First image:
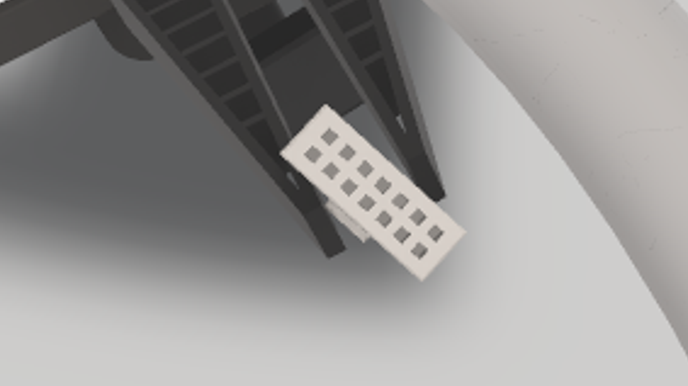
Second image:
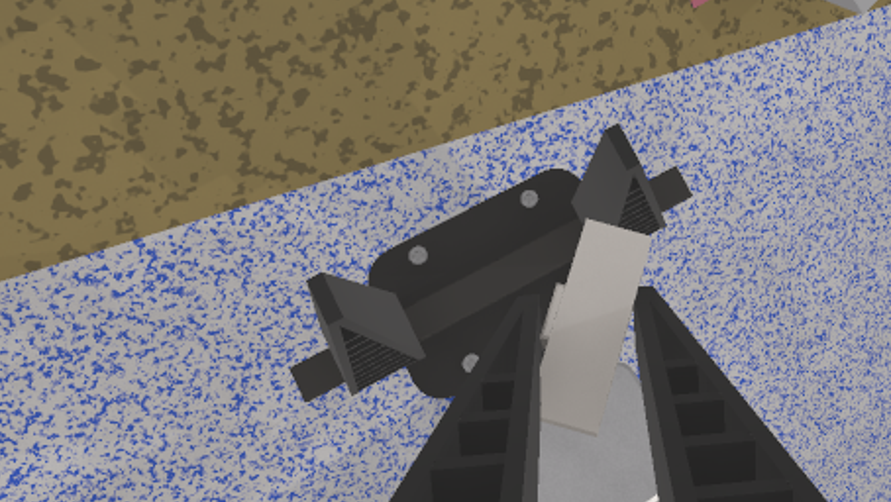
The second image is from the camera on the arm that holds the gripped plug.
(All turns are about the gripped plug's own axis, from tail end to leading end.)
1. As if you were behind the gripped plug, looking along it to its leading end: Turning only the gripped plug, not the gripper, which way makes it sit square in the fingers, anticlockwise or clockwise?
anticlockwise
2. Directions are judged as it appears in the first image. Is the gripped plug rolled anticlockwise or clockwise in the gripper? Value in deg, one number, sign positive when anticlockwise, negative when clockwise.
+20
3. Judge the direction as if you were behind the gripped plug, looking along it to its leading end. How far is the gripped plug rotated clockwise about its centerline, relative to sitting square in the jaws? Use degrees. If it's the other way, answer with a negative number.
+20
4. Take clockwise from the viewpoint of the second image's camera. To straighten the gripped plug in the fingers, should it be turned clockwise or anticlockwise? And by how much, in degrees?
20 deg anticlockwise
